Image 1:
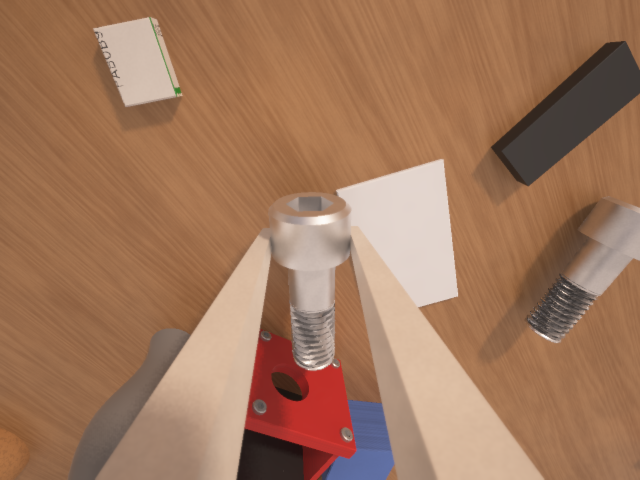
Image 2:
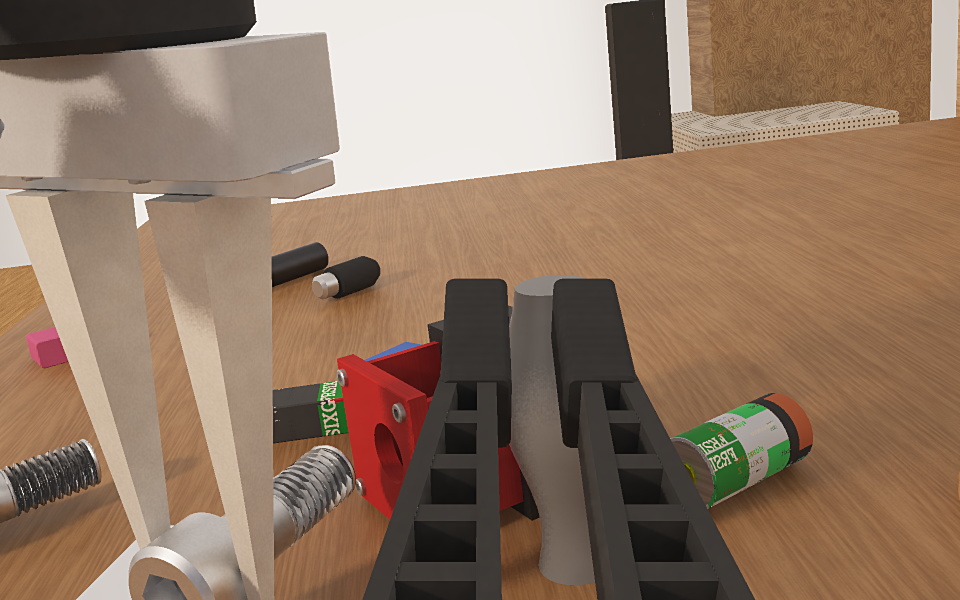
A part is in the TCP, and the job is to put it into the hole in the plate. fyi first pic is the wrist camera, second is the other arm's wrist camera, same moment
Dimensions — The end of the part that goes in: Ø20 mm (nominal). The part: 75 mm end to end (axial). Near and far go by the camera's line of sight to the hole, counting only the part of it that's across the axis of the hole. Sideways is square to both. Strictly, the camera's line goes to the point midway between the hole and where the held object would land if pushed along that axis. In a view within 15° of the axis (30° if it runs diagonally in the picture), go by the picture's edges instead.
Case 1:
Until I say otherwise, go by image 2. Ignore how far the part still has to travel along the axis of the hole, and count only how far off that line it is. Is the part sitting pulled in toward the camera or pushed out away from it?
Pushed out away from the camera, 1 mm.

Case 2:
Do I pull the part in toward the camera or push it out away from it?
Pull it in toward the camera, 1 mm.

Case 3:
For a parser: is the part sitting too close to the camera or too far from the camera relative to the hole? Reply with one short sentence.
It is too far from the camera.

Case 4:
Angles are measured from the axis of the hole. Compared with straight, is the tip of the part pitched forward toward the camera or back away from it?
The tip is pitched back away from the camera.

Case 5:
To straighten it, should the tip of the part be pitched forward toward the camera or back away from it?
The tip should be pitched forward toward the camera.

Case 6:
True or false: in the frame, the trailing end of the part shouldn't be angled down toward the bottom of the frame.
True

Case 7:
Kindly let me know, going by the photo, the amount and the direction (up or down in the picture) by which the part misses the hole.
Up, 1 mm

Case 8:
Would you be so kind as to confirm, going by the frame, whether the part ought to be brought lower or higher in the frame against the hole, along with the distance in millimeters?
Lower, 1 mm
